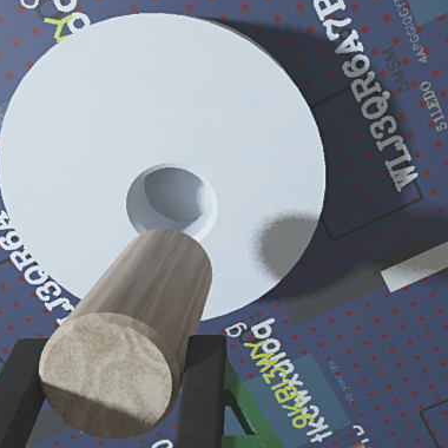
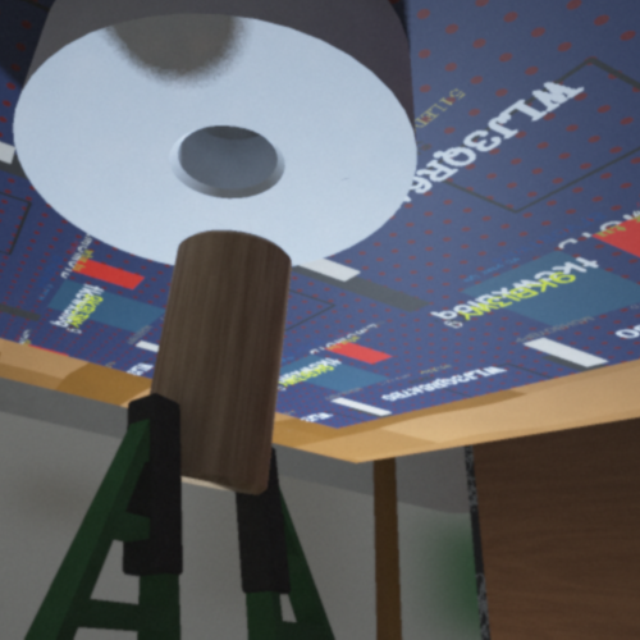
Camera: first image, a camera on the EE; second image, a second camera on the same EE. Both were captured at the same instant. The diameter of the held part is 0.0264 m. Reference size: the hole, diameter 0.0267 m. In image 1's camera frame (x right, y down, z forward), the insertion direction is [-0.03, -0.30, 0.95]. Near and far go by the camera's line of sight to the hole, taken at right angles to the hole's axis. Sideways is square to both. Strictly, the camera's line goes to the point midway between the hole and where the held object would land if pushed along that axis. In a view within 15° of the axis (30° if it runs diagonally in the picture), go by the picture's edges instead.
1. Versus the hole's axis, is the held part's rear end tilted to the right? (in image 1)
No

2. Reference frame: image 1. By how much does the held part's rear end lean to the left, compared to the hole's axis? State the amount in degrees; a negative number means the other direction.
5

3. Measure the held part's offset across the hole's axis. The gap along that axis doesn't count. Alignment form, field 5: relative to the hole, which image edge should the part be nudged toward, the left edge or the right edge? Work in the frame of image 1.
Left edge

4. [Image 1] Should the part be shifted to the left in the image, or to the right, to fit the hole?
It should be shifted to the left.

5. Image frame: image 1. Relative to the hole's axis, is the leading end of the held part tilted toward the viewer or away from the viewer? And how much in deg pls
4° away

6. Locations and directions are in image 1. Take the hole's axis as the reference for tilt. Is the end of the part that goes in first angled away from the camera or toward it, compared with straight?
away

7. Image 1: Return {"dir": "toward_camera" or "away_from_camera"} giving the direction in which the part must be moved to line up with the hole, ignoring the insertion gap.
{"dir": "toward_camera"}

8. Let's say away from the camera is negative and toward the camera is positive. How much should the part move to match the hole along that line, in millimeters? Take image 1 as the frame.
+6 mm
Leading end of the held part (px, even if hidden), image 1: (166, 271)
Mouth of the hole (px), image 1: (172, 206)
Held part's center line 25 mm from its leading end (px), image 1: (143, 314)
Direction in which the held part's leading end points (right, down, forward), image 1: [0.02, -0.20, 0.98]
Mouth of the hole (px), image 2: (226, 165)
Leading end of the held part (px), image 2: (234, 253)
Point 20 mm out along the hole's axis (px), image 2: (218, 228)
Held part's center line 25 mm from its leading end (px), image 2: (218, 357)
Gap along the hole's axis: 31 mm
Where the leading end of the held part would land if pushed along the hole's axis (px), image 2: (245, 150)
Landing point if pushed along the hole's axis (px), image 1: (181, 227)
